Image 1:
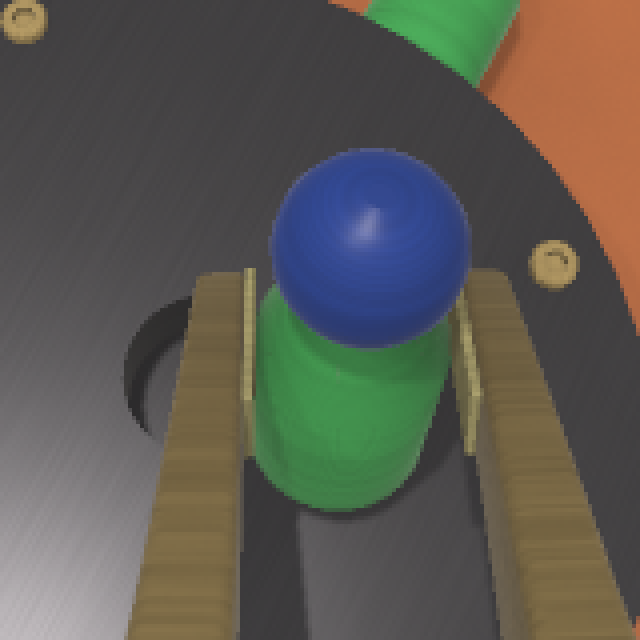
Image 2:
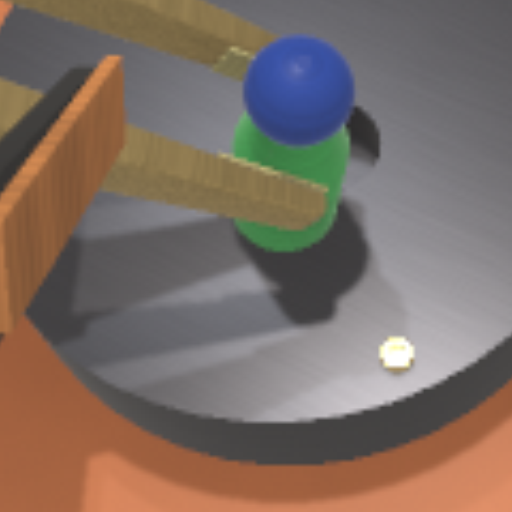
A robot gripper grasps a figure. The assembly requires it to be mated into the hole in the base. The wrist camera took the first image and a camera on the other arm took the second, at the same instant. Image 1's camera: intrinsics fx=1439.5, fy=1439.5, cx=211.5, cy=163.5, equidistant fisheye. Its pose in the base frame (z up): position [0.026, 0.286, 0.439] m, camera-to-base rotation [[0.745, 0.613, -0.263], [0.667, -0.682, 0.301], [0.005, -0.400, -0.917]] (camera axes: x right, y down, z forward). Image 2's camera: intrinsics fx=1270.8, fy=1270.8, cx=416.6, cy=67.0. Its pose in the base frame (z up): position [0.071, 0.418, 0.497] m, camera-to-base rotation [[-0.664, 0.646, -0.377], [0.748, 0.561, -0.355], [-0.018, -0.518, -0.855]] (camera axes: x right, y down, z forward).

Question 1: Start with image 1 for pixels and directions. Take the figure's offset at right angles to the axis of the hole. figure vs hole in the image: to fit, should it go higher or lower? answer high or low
high

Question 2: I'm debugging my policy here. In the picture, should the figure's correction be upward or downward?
Upward

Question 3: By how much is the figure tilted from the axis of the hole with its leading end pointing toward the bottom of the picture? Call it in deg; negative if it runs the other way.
9.6

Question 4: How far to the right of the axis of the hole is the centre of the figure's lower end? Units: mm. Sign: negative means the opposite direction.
15.2

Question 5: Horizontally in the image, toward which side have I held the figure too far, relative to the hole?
The right.
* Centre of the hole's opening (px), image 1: (208, 375)
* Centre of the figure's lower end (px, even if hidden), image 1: (336, 430)
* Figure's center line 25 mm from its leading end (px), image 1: (354, 337)
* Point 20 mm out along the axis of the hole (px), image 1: (208, 328)
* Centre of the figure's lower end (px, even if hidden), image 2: (283, 203)
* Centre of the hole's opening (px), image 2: (329, 144)
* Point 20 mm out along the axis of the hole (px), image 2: (321, 95)
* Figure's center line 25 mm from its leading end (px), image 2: (291, 143)
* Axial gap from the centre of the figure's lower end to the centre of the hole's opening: 4.7 mm
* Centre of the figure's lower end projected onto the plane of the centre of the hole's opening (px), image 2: (286, 213)
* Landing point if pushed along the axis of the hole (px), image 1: (332, 438)
